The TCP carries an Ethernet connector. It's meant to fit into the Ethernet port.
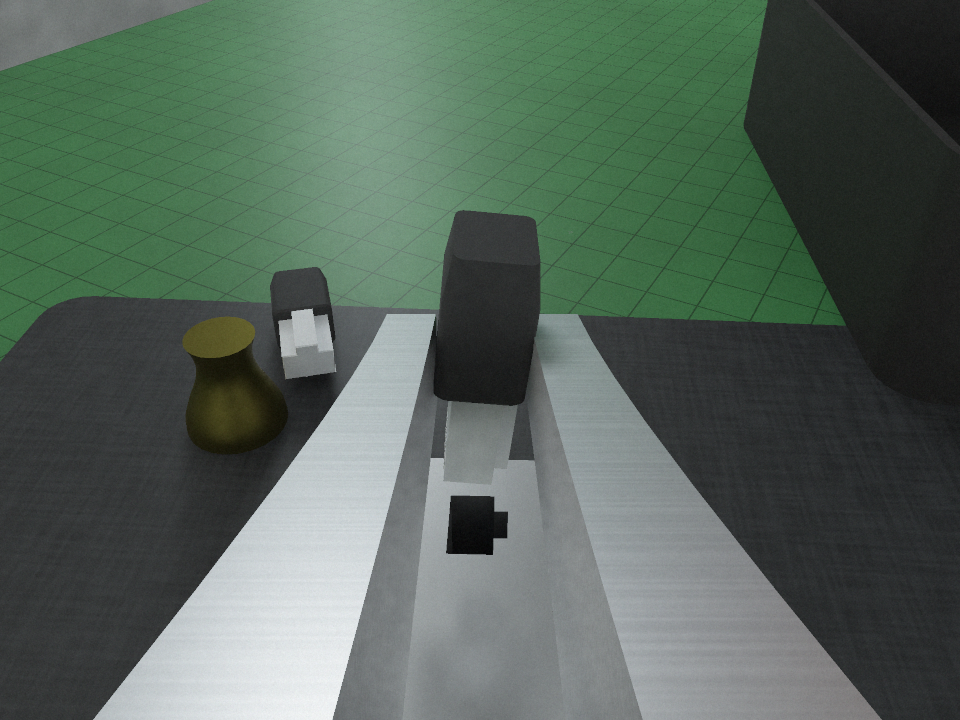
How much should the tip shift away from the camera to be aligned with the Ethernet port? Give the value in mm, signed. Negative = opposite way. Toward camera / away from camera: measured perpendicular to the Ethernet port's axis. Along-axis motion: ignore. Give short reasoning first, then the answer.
Tip at [467, 455], Ethernet port at [471, 524]
Gap along the axis ≈ 19.5 mm
Pushed straight in, it lands at [468, 546]
Its miss has a component of 22.0 px nearer to the camera
Scale that way ≈ 4.89 px/mm
Offset = 22.0 / 4.89 = 4.5 mm
Answer: 4.5
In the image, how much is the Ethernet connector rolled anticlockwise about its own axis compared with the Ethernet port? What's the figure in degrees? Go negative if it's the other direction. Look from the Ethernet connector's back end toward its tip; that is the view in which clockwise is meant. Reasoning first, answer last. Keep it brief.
Across its tip, its midline runs from [436, 452] to [498, 457]
Matched to the Ethernet port, that would run from [436, 451] to [498, 458]
So it's rolled about 2° anticlockwise
Answer: 2
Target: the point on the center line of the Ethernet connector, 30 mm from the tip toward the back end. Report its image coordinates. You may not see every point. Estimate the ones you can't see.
[491, 272]
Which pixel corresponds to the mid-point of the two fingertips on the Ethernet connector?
[482, 355]
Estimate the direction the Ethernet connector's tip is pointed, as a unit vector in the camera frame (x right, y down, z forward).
[-0.10, 0.80, 0.59]
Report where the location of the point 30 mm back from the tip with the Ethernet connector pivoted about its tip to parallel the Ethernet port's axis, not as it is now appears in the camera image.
[465, 273]
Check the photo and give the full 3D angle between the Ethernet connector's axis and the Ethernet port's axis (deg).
6°
